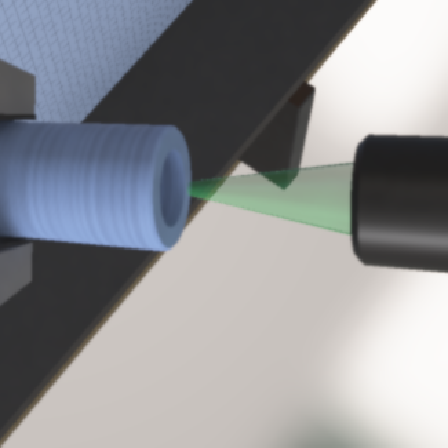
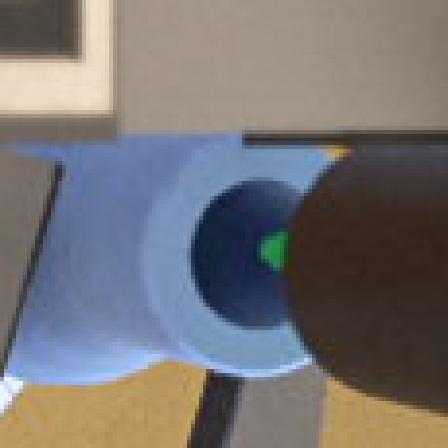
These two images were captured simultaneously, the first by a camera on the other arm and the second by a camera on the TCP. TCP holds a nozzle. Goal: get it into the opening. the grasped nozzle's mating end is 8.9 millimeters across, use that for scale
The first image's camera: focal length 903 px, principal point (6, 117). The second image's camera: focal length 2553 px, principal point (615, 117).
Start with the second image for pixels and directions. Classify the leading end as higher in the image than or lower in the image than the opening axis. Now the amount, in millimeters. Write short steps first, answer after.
Leading end at (273, 250), opening at (261, 254)
Gap along the axis ≈ 2.2 mm
Pushed straight in, it lands at (262, 248)
Its miss has a component of 6.3 px toward the top of the picture
Scale that way ≈ 15.11 px/mm
Offset = 6.3 / 15.11 = 0.4 mm
=> 0.4 mm higher
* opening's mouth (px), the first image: (172, 188)
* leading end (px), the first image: (189, 188)
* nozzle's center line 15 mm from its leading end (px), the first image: (310, 195)
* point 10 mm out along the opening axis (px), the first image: (250, 193)
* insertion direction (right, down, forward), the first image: [-0.88, -0.02, 0.48]
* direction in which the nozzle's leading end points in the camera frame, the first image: [-0.88, -0.02, 0.48]
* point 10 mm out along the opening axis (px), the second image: (317, 262)
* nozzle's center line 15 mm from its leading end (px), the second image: (361, 262)
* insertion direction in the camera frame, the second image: [-0.48, 0.00, 0.88]
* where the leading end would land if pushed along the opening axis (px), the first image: (173, 187)
